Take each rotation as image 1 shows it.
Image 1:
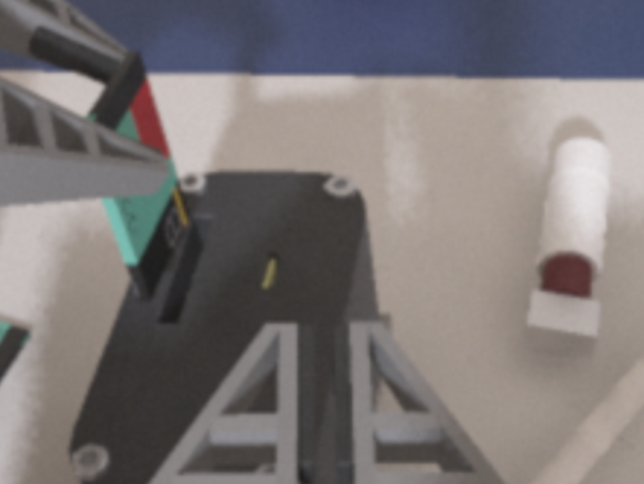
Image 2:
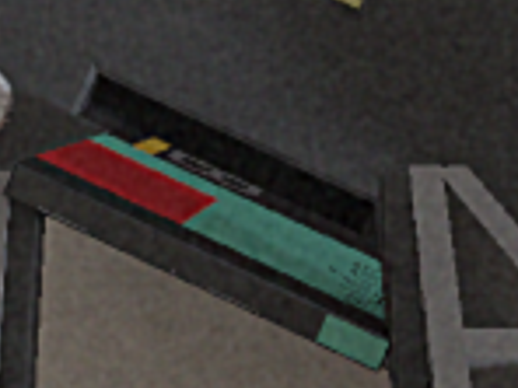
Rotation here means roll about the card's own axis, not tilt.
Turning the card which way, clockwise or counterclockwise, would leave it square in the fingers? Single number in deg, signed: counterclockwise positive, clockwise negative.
+25

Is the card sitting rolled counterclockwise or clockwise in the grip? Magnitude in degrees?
25° clockwise
